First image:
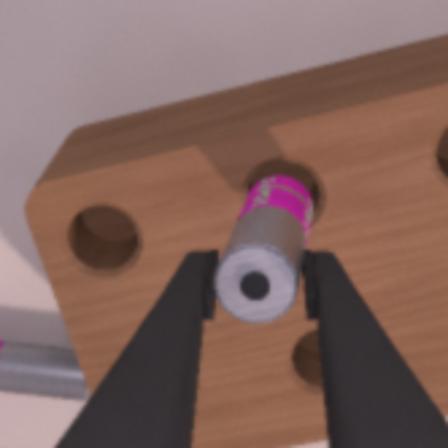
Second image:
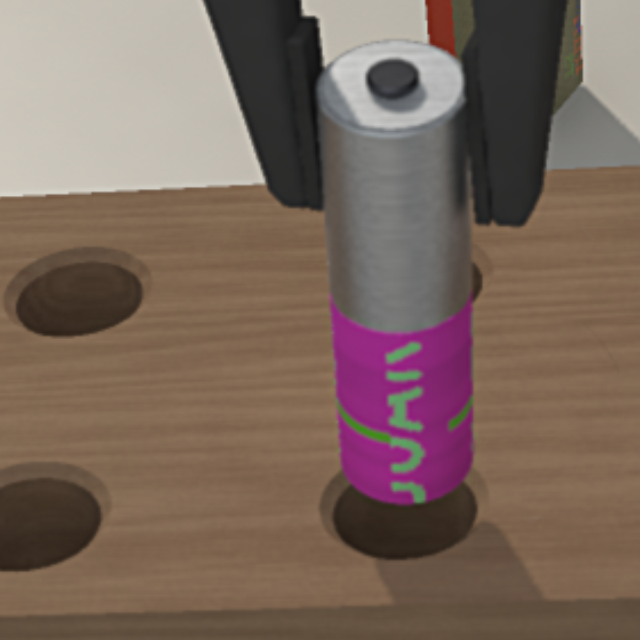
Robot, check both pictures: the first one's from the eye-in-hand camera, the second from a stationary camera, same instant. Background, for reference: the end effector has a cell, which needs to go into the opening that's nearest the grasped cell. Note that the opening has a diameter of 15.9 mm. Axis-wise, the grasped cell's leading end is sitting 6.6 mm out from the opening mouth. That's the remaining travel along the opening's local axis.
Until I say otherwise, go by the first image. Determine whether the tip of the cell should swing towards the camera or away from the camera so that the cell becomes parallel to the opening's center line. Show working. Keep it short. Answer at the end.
Tip at (279, 208)
50 mm back along its center line: (255, 284)
If it were straight, that would be at (279, 311)
The difference has a component of 25.7 px towards the camera
At about 5.39 px/mm, that's 25.7 / 5.39 = 4.8 mm
Its rear end leans asin(4.8 / 50) = 6° that way, so its tip points away from the camera
=> Towards
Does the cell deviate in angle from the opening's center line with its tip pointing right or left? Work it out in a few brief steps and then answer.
Tip at (279, 208)
50 mm back along its center line: (255, 284)
If it were straight, that would be at (279, 311)
The difference has a component of 23.3 px left
At about 6.0 px/mm, that's 23.3 / 6.0 = 3.9 mm
Its rear end leans asin(3.9 / 50) = 4° that way, so its tip points right
=> Right
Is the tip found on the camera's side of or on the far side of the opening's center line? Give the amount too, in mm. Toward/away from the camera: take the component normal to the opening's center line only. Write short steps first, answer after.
The first image: tip at (279, 208), opening at (283, 197)
The second image: tip at (406, 457), opening at (404, 502)
Let g be the gap along the axis, d the offset away from the first image's camera, and s the offset to the right in the first image
s ≈ -0.9 mm
In the first image it looks 2.2 mm out along the axis: 0.34 g + 0.94 d + 0.01 s = 2.2
In the second image it looks 4.8 mm out along the axis: 0.76 g + 0.62 d + 0.22 s = 4.8
Solving: g = 6.6 mm, d = 0.0 mm
=> 0.0 mm
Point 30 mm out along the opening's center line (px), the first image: (283, 250)
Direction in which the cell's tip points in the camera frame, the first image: [0.13, -0.31, 0.94]
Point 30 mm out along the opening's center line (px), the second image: (381, 278)
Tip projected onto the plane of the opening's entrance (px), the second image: (411, 503)
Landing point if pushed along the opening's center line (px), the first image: (279, 197)
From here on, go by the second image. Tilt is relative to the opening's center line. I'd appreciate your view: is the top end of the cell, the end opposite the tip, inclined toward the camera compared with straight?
Yes
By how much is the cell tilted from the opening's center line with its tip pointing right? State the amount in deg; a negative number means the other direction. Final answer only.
-2
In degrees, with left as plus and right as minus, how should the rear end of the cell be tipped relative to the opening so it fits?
+2°
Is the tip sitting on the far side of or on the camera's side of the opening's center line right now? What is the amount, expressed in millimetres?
0.3 mm to the camera's side
